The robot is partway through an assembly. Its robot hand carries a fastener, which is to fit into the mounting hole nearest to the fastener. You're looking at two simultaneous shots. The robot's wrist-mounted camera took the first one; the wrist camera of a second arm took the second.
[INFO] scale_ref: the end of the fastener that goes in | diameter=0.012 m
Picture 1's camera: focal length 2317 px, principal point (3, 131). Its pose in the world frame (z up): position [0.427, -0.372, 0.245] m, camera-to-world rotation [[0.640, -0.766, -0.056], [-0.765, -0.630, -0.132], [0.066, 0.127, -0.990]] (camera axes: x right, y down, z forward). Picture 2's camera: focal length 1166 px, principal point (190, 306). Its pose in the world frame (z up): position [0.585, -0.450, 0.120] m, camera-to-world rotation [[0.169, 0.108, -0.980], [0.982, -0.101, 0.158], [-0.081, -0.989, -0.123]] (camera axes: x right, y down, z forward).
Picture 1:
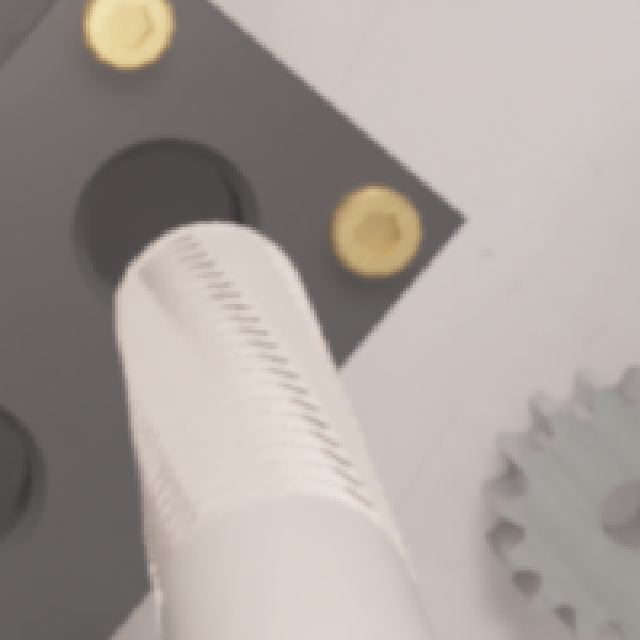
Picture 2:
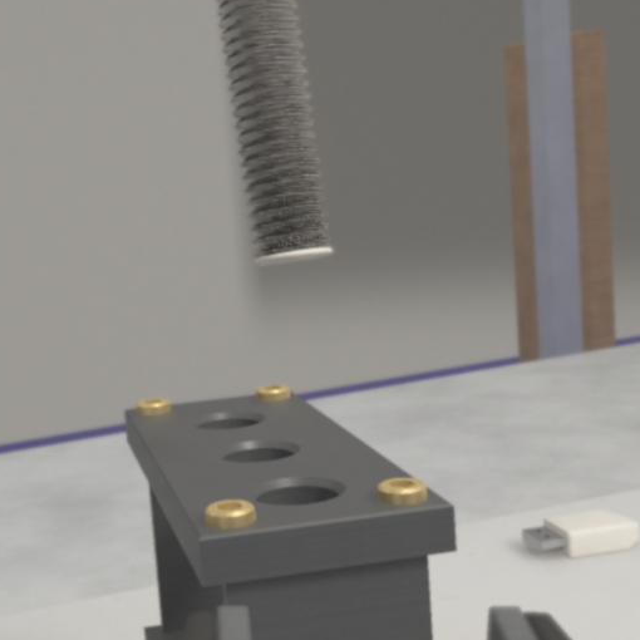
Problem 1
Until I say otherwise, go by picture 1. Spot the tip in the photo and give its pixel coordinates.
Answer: (210, 309)
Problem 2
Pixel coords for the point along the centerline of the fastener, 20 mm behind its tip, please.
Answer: (242, 435)
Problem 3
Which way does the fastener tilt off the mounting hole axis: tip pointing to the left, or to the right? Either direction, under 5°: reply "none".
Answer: none
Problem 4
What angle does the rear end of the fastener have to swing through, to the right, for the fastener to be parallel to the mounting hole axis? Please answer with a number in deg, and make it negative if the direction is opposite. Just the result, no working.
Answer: 4
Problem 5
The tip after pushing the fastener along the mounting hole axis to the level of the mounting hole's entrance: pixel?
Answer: (141, 218)
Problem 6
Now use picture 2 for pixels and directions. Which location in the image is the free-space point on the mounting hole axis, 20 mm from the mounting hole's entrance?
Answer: (287, 359)
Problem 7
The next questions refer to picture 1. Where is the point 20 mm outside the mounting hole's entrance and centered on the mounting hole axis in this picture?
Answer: (206, 281)
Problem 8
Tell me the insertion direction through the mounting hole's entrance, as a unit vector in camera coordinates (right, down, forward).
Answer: [-0.07, -0.13, 0.99]
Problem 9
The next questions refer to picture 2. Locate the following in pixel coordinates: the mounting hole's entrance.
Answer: (296, 490)
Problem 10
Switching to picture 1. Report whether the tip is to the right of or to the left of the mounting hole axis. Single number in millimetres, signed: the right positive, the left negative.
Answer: -2.0
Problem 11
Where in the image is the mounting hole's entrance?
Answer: (167, 232)
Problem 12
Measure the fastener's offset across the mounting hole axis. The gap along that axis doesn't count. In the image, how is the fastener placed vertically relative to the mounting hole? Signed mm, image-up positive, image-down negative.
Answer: +1.1 mm
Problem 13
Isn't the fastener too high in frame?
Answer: Yes
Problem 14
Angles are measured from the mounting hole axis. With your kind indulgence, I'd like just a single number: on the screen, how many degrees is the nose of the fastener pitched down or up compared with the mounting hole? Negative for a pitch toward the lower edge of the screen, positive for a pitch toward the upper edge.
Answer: +8°
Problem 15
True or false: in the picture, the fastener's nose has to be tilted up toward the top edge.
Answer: False
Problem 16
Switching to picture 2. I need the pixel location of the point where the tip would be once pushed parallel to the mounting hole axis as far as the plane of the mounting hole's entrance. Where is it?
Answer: (310, 487)
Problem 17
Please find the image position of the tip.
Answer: (293, 259)
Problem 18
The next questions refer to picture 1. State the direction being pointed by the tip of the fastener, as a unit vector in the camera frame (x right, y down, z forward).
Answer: [0.00, -0.26, 0.96]
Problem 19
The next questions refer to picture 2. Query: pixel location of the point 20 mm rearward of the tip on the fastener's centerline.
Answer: (274, 125)
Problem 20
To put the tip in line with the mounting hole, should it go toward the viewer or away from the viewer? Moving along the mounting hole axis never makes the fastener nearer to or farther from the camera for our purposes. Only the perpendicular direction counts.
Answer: toward
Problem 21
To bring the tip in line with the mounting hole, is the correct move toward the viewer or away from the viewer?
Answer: toward
